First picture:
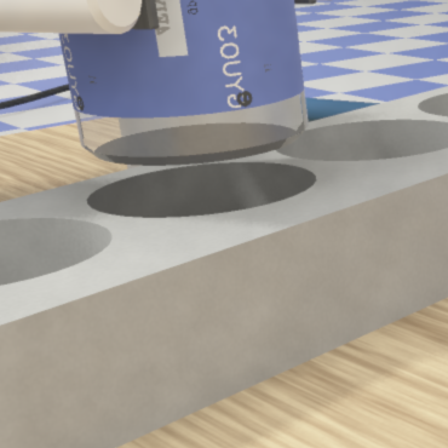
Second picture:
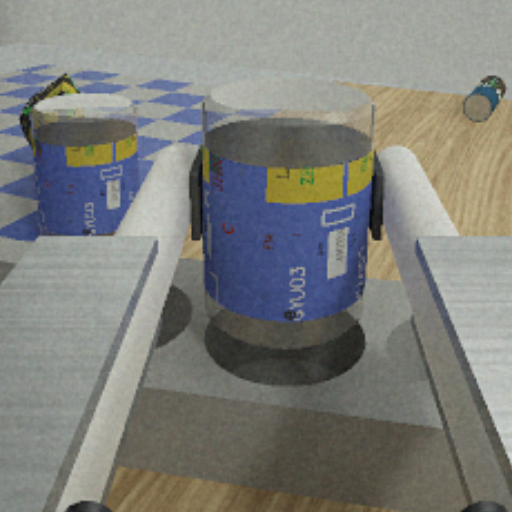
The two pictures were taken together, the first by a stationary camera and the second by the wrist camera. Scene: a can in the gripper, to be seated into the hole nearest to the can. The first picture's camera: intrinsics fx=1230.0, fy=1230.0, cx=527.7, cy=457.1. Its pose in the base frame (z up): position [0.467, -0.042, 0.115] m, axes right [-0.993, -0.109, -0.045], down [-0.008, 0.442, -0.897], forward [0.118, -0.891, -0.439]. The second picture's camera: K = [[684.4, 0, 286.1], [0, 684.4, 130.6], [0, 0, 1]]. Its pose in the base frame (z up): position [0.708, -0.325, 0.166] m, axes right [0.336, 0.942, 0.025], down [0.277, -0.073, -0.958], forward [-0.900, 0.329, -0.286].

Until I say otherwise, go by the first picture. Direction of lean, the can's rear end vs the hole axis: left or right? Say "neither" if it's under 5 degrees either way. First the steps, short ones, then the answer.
Lower end at (198, 142)
20 mm back along its center line: (180, 32)
If it were straight, that would be at (180, 32)
The difference has a component of 0.5 px right
At about 5.62 px/mm, that's 0.5 / 5.62 = 0.1 mm
Its rear end leans asin(0.1 / 20) = 0° that way
Answer: neither
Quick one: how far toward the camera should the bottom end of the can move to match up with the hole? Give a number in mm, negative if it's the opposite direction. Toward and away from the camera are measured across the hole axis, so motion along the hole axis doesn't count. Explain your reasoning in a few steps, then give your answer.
The first picture: lower end at (198, 142), hole at (203, 187)
The second picture: lower end at (283, 306), hole at (284, 334)
Let g be the gap along the axis, d the offset away from the first picture's camera, and s the offset to the right in the first picture
s ≈ 0.3 mm
In the first picture it looks 8.4 mm out along the axis: 0.98 g + 0.22 d = 8.4
In the second picture it looks -0.5 mm across the axis (right is positive): -0.74 d - 0.67 s = -0.5
Solving: g = 8.5 mm, d = 0.4 mm
Answer: 0.4
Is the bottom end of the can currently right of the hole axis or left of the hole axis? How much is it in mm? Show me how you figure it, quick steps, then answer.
Lower end at (198, 142), hole at (203, 187)
Gap along the axis ≈ 8.5 mm
Pushed straight in, it lands at (205, 187)
Its miss has a component of 1.9 px right
Scale that way ≈ 5.32 px/mm
Offset = 1.9 / 5.32 = 0.4 mm
Answer: Right, 0.4 mm
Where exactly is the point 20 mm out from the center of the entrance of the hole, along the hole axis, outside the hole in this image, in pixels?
(186, 80)
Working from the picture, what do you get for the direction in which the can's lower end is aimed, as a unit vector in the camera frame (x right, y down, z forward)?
[0.04, 0.90, 0.44]
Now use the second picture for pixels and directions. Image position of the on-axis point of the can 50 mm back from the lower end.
(288, 125)
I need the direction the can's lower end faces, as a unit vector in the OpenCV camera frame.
[-0.02, 0.96, 0.28]
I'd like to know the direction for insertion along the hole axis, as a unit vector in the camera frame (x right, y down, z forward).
[-0.03, 0.96, 0.29]
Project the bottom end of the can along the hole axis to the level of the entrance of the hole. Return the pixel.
(282, 334)
